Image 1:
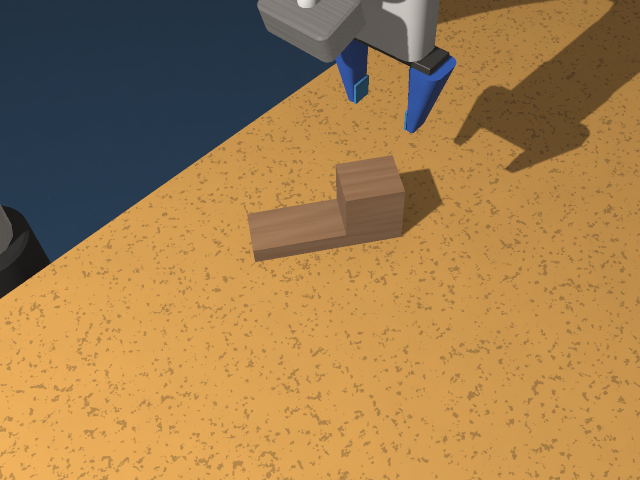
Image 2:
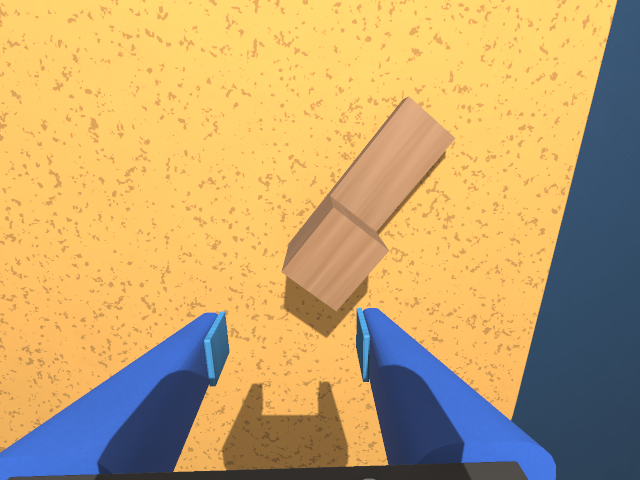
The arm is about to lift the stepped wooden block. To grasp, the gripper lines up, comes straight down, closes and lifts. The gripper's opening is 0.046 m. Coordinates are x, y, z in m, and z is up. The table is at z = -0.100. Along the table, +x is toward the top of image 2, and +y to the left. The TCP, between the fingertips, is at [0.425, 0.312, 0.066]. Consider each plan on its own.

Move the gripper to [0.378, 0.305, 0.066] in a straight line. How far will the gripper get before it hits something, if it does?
All the way

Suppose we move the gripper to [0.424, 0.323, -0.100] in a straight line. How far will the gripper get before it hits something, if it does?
About 0.100 m

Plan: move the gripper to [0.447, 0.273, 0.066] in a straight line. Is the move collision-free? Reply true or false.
true

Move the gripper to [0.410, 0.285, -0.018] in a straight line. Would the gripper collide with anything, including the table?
No
